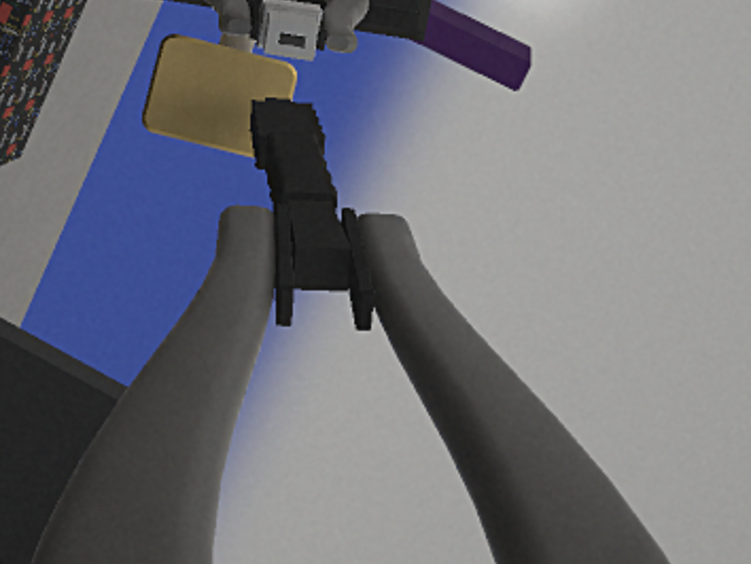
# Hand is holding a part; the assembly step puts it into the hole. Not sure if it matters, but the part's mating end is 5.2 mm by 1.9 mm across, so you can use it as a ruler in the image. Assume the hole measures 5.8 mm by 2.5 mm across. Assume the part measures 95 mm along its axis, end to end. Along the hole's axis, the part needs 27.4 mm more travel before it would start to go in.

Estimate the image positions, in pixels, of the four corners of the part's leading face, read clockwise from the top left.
[266, 97], [288, 98], [287, 106], [266, 105]
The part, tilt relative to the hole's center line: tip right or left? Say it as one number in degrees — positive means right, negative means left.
-2
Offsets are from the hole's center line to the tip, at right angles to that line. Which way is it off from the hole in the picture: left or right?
Left
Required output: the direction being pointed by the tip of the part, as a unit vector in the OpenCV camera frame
[-0.07, -0.22, 0.97]
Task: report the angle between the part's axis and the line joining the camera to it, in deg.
14 degrees
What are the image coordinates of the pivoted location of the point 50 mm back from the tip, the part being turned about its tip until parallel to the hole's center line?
[285, 170]
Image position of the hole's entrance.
[291, 40]
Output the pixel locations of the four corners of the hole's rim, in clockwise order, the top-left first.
[279, 32], [305, 36], [303, 47], [277, 43]
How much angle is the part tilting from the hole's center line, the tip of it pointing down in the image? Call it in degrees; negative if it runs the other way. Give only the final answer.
0
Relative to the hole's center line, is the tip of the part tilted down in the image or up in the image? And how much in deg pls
0 degrees
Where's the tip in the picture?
[277, 101]
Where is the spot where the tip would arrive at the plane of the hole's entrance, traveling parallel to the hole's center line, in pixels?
[273, 74]
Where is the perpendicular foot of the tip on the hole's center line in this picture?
[296, 64]
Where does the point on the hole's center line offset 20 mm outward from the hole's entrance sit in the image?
[295, 57]
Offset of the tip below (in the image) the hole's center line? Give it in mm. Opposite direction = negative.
+7.9
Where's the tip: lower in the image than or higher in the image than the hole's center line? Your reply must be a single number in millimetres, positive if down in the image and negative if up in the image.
+7.9
